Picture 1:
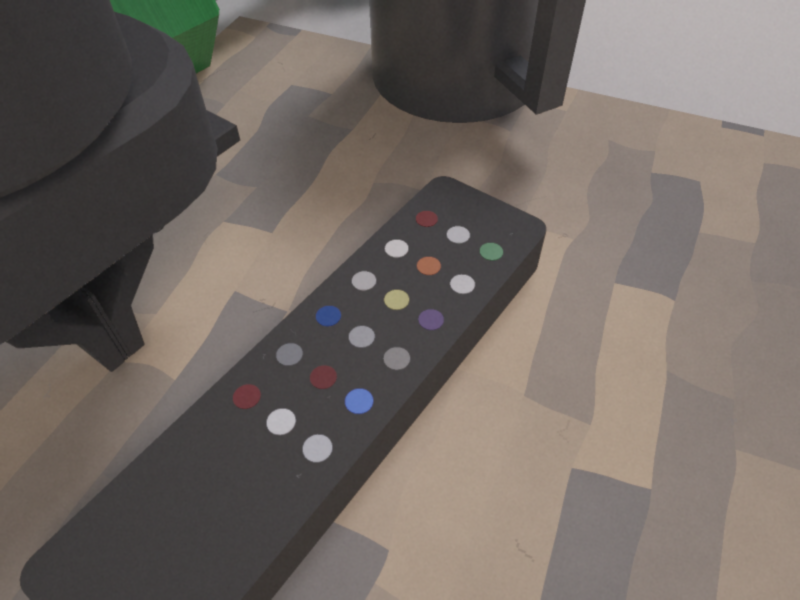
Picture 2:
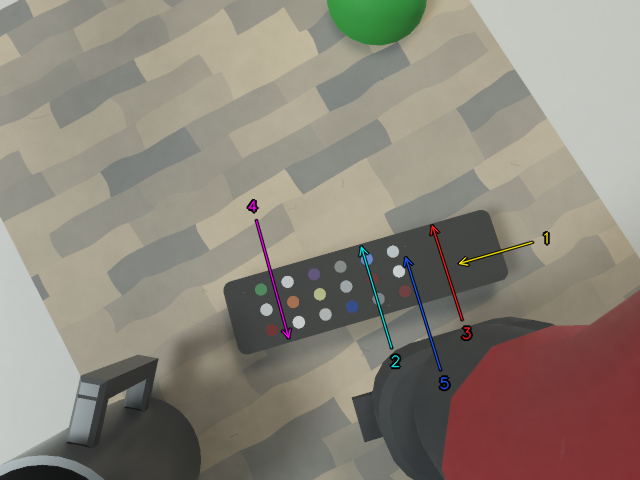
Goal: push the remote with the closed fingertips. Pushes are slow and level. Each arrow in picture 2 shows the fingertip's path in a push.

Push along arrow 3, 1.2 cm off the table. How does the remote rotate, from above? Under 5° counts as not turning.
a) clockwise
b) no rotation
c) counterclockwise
c
